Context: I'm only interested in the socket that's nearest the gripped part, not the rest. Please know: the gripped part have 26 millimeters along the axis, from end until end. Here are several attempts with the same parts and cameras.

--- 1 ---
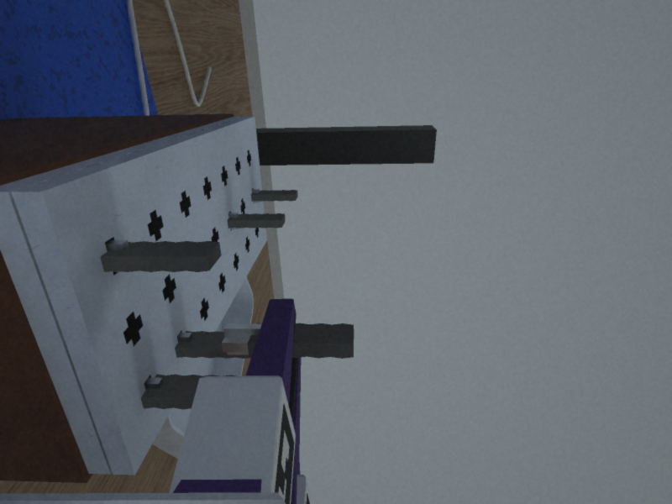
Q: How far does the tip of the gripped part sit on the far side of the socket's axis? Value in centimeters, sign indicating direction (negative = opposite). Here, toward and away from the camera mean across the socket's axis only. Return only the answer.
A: -0.39
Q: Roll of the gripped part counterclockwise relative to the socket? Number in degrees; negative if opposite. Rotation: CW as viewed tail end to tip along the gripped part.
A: -4
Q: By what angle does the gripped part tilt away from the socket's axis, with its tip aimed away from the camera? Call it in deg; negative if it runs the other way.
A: 0

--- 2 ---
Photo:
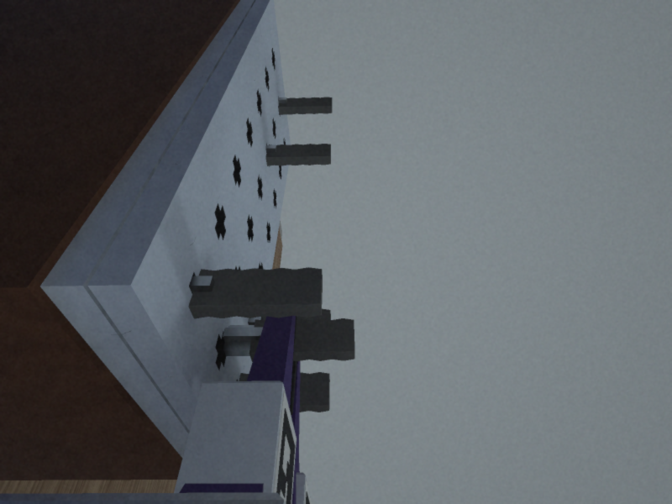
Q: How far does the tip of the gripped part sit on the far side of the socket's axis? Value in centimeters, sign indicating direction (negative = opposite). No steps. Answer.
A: 0.29
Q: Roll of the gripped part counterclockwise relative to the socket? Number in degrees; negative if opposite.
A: 0
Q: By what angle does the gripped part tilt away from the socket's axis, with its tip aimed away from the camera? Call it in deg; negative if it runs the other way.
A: 0

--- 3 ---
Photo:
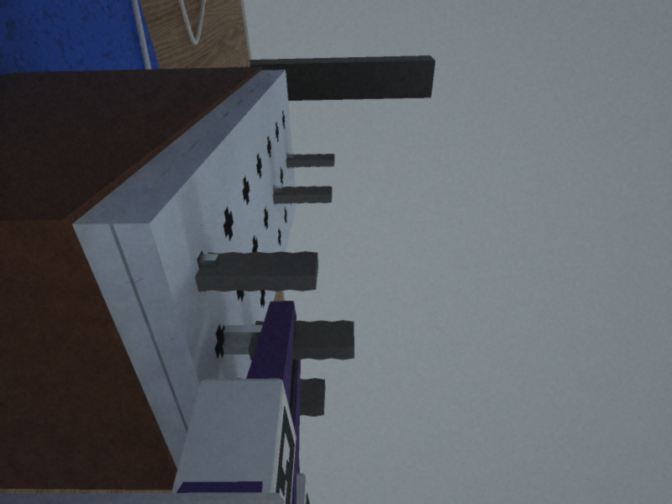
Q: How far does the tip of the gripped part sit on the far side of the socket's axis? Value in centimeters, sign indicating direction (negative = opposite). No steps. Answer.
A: -0.02
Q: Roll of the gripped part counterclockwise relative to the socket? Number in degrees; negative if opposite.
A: 0
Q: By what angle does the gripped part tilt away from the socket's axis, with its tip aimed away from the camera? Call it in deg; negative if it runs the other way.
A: 0

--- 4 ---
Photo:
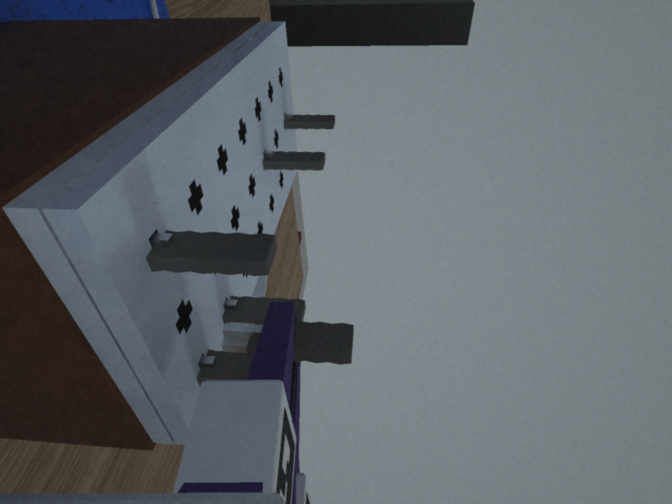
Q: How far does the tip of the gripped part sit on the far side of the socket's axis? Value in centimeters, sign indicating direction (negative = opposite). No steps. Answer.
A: 0.13
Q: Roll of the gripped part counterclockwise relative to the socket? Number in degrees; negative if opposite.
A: -1
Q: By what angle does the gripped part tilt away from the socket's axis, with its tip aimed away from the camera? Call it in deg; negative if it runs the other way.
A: 0

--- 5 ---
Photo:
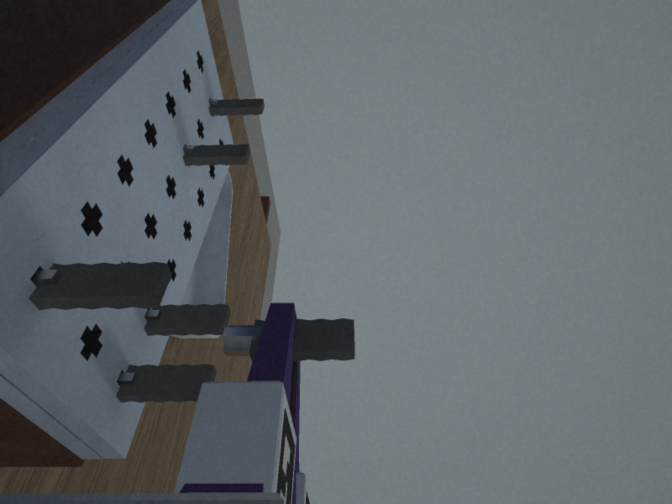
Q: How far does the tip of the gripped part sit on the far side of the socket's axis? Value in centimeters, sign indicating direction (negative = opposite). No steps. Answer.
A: 0.00
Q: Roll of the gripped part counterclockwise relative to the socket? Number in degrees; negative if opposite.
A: 0
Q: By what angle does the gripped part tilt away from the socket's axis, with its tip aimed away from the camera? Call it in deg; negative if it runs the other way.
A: 0

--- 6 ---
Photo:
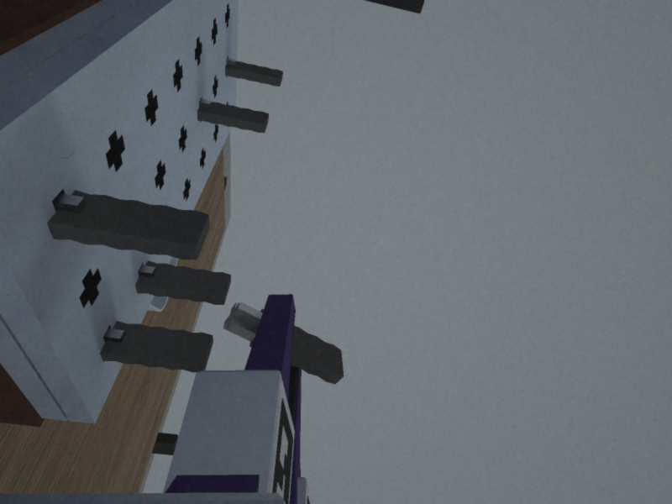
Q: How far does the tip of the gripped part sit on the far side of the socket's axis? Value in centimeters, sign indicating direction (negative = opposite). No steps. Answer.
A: 0.20
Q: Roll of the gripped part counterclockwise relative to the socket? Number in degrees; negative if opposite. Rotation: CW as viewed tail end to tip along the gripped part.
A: -13
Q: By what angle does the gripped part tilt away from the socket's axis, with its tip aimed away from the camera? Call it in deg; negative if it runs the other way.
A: -20

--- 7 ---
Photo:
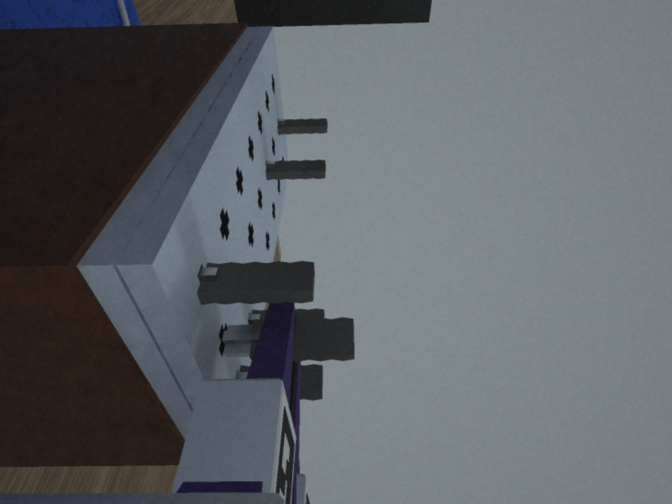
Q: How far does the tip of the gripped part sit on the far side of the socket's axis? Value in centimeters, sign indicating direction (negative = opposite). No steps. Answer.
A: -0.47
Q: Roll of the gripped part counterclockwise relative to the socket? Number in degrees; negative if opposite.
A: 16
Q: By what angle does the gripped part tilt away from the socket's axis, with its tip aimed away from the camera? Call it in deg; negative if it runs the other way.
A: 2

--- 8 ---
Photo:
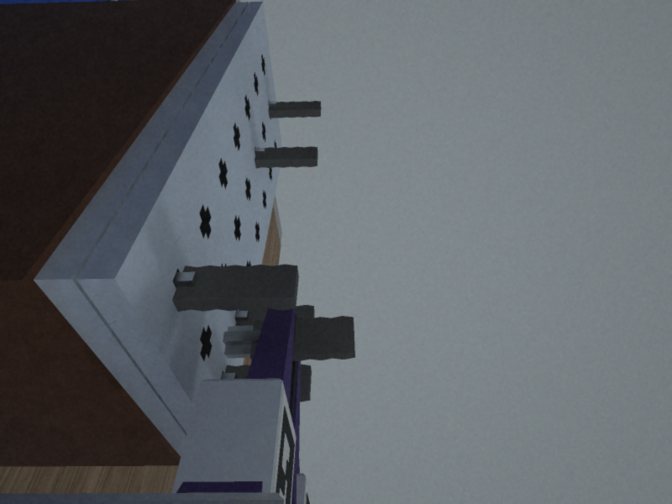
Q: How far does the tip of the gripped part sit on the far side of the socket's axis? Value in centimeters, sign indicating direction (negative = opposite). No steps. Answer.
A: -0.14
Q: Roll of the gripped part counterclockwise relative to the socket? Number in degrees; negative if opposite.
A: 12
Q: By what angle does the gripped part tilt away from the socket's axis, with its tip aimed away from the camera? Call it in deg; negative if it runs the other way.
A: 2
